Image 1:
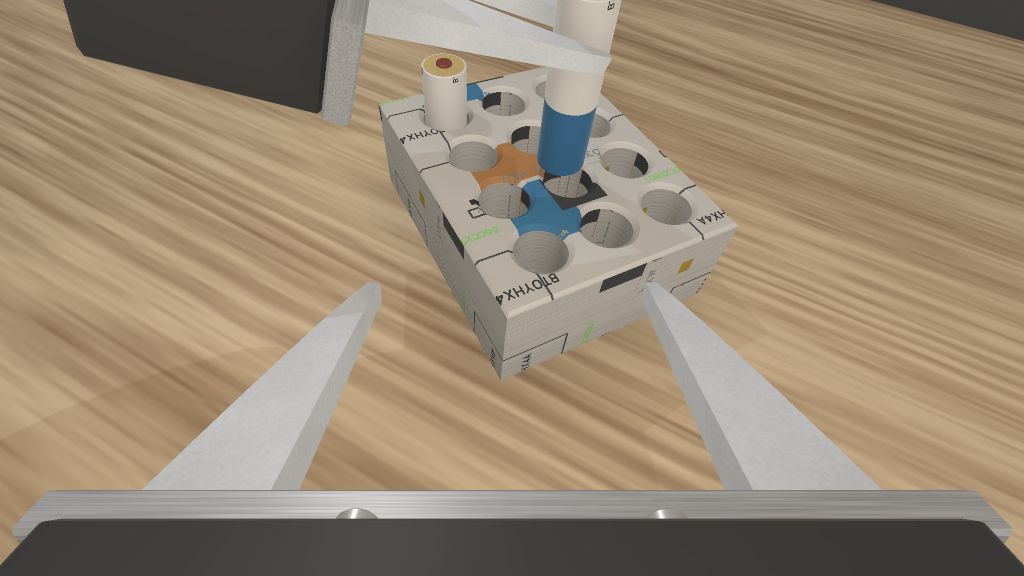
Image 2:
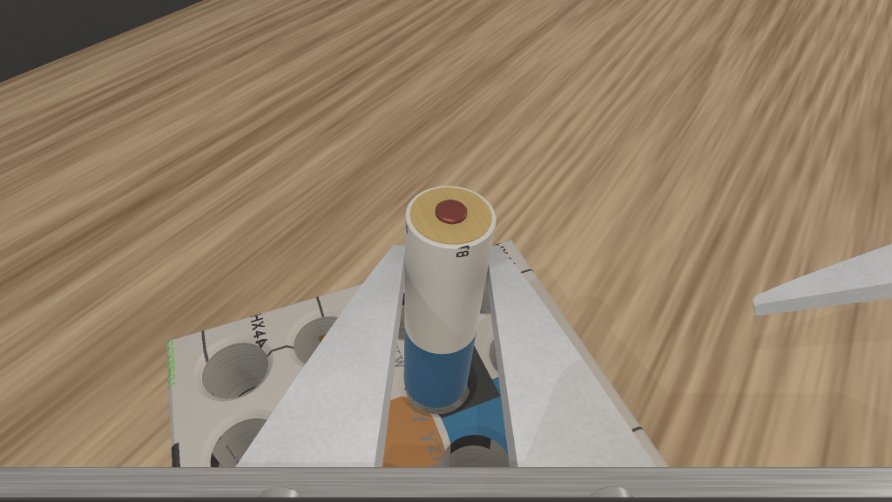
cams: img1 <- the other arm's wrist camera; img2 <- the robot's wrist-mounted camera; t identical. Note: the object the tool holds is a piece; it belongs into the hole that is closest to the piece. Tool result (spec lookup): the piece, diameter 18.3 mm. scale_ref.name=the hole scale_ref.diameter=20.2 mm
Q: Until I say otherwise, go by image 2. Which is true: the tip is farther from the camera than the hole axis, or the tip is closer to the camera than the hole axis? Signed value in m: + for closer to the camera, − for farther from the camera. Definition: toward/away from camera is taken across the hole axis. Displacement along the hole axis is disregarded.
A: 0.004

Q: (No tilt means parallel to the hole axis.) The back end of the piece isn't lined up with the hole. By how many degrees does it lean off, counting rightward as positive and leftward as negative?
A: +3°

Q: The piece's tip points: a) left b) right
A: a

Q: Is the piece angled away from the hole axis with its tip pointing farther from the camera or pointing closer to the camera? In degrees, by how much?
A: 1° farther

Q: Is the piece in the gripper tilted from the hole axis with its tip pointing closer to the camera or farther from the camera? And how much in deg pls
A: 1° farther

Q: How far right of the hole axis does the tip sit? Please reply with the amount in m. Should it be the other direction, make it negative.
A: -0.001
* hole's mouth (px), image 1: (568, 177)
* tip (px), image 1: (560, 159)
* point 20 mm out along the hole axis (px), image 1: (576, 135)
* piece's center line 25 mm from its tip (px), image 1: (570, 105)
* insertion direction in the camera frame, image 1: [-0.07, 0.60, 0.80]
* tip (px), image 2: (435, 379)
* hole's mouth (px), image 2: (437, 380)
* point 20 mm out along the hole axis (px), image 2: (436, 343)
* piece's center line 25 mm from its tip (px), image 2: (440, 329)
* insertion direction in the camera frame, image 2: [0.00, 0.69, 0.72]
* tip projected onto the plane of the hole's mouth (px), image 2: (436, 393)
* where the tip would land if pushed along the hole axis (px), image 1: (557, 176)
